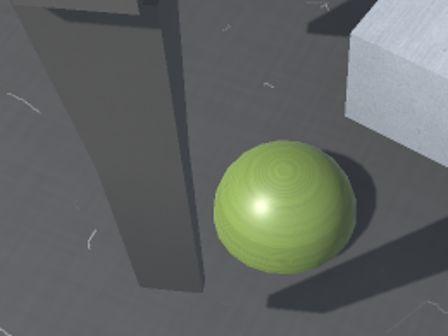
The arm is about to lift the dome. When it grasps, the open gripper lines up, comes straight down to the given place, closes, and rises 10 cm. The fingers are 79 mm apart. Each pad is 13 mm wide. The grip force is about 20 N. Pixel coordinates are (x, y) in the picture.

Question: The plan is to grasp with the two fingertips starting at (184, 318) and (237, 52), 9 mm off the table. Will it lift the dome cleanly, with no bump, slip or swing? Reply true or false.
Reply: false
